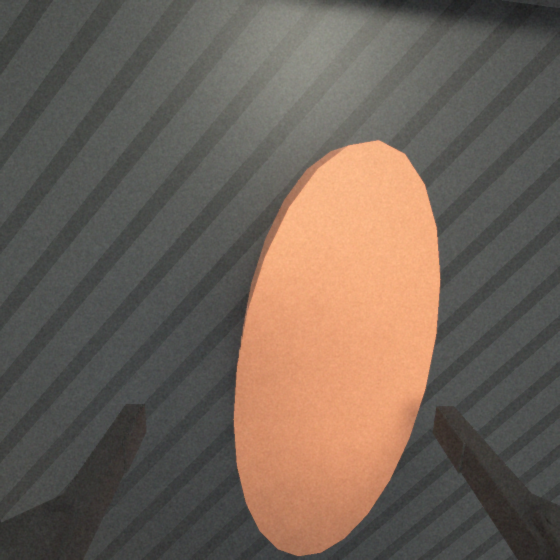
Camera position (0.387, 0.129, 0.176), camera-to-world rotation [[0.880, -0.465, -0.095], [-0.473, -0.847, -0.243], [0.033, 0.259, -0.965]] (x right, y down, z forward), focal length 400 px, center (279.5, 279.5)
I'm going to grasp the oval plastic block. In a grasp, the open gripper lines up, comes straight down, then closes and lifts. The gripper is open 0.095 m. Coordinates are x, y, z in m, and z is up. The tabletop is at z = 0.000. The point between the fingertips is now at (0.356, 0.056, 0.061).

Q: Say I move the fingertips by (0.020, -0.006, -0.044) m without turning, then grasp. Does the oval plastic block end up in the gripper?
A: Yes

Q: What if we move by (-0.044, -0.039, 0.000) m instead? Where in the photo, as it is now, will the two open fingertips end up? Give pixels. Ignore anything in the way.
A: (102, 553) and (365, 551)

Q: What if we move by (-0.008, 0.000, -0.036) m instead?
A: (154, 374) and (382, 377)
